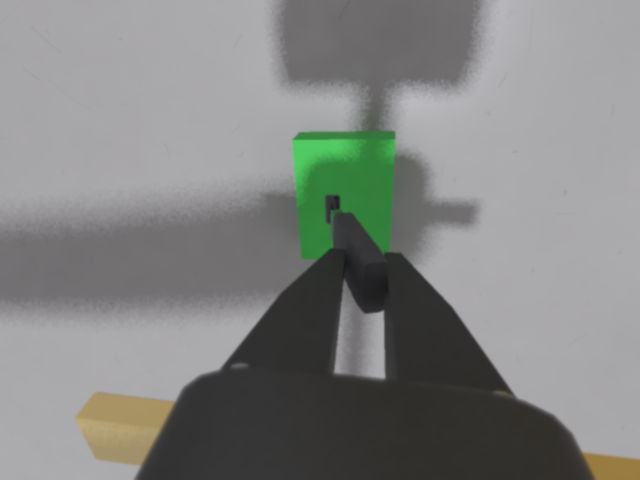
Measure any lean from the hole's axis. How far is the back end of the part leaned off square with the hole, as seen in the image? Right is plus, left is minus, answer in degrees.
18°

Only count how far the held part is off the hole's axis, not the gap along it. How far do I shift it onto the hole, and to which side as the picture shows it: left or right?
2.8 mm to the left

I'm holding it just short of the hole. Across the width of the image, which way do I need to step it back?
To the left.

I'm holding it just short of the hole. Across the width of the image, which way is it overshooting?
To the right.

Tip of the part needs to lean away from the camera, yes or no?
No

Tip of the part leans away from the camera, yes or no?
Yes
